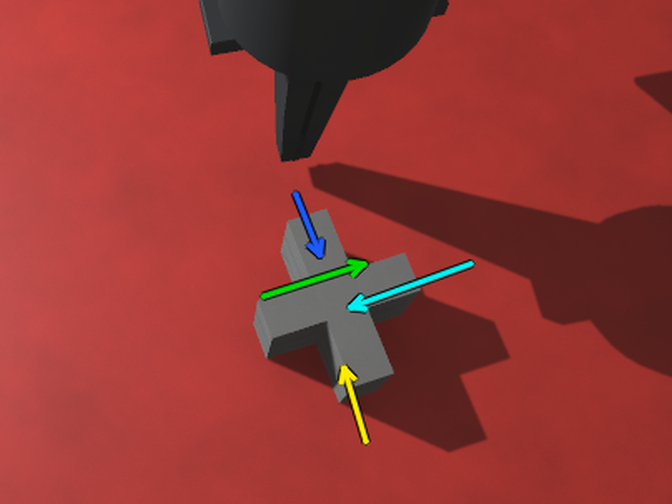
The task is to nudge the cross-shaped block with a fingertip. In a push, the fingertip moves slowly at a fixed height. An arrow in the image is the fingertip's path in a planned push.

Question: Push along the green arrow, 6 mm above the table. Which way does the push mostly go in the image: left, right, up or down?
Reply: right

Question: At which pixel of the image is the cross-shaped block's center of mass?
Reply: [332, 308]

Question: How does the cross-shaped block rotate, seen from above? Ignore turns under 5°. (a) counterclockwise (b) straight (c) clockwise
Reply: c
